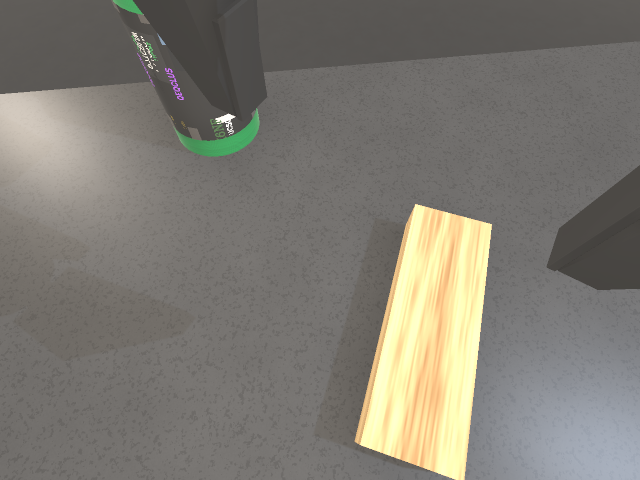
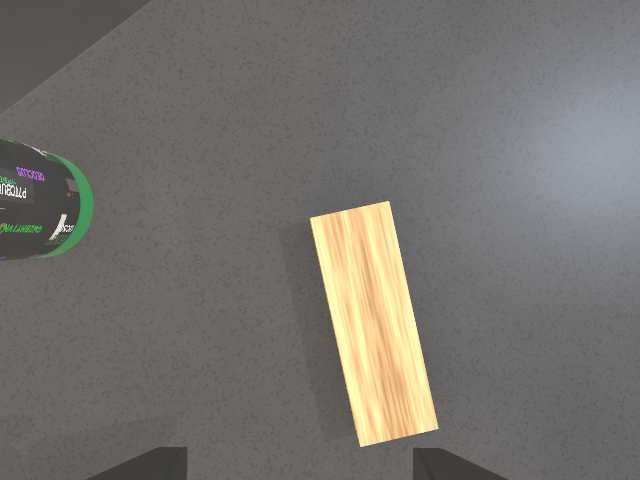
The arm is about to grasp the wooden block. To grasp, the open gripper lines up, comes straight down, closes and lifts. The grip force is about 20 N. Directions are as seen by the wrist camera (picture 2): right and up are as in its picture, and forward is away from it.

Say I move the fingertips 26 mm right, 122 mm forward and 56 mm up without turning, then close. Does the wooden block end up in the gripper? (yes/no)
yes

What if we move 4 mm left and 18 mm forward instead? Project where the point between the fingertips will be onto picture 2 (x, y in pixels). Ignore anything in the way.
[289, 435]

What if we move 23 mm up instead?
[301, 379]
